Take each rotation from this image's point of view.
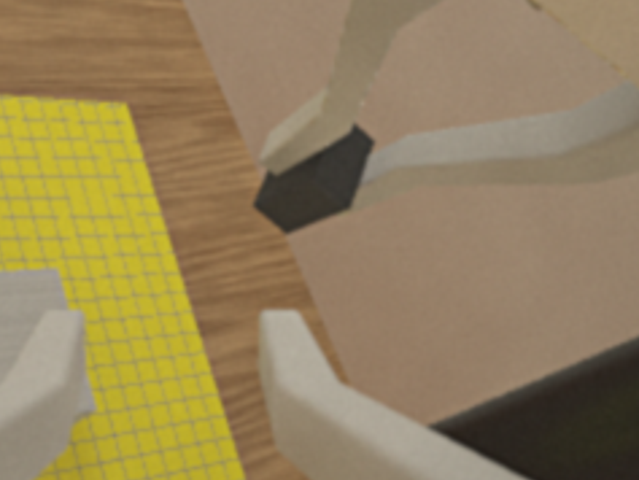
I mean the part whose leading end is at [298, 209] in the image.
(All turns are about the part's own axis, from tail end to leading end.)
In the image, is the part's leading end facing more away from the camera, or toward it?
toward
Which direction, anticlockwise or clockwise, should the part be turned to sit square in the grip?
anticlockwise
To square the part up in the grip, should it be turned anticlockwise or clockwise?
anticlockwise
